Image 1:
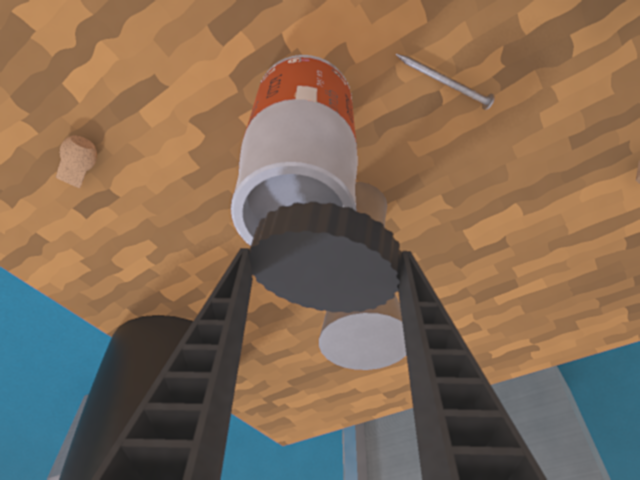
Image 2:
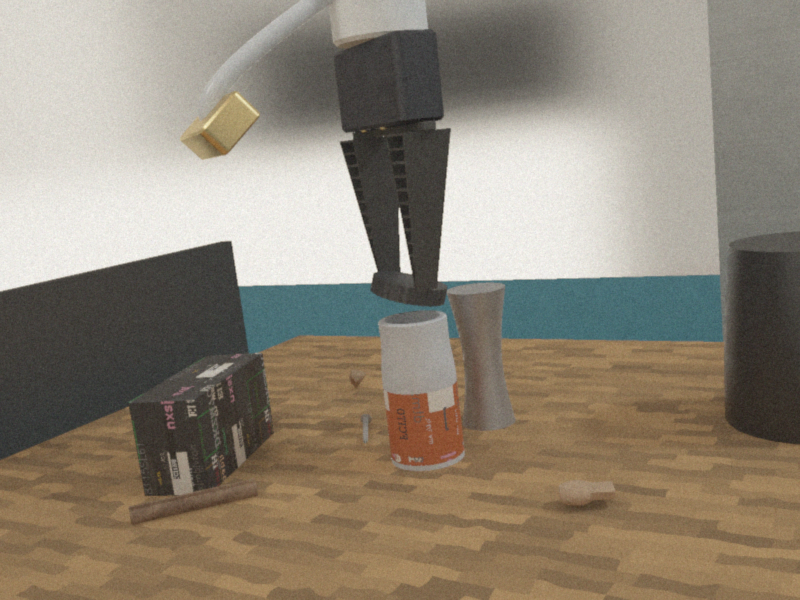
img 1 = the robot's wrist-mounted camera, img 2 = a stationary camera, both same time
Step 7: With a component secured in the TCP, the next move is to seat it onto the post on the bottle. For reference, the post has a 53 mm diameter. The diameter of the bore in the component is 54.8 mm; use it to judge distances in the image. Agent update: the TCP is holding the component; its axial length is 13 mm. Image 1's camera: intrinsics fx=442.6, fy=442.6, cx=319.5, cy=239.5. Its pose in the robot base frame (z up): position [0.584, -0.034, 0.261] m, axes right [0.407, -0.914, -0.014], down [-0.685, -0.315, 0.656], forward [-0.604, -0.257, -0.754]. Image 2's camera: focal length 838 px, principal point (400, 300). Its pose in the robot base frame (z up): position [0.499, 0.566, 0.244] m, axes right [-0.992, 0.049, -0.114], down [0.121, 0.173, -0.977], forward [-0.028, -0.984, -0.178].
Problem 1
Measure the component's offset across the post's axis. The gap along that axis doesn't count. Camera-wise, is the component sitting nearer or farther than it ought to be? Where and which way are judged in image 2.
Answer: farther
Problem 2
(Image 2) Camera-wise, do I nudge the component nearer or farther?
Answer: nearer
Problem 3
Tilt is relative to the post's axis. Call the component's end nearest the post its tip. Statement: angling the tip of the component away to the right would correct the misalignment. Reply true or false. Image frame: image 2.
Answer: true
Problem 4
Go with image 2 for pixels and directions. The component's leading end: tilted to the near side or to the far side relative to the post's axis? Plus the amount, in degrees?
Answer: Far side, 2°
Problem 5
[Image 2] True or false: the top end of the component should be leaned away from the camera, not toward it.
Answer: True
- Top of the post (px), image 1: (293, 217)
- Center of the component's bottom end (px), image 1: (327, 249)
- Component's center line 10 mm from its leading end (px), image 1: (323, 270)
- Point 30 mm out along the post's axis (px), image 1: (289, 267)
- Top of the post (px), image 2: (412, 317)
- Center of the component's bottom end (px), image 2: (407, 296)
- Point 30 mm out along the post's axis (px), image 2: (407, 279)
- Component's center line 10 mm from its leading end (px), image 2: (409, 283)
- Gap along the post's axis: 14.5 mm
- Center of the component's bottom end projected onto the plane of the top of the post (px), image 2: (409, 314)
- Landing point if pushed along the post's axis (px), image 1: (327, 227)
